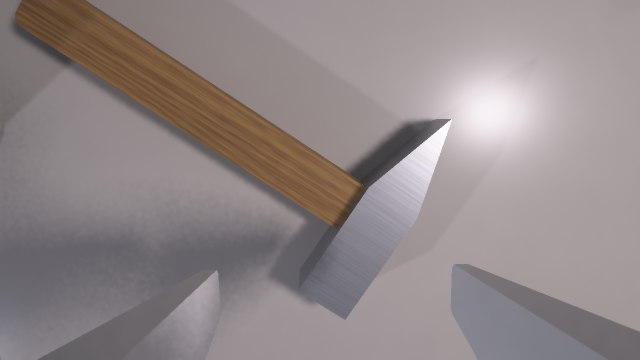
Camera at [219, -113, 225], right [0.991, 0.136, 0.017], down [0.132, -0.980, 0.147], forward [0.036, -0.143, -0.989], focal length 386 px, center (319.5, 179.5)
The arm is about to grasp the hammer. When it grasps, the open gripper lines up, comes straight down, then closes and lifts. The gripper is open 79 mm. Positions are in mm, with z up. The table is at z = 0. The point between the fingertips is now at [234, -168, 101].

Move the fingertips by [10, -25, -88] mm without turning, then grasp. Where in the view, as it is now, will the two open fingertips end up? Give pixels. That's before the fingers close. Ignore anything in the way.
[270, 268] and [407, 265]

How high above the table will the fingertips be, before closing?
13 mm

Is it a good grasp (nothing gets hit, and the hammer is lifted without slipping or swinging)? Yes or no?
No
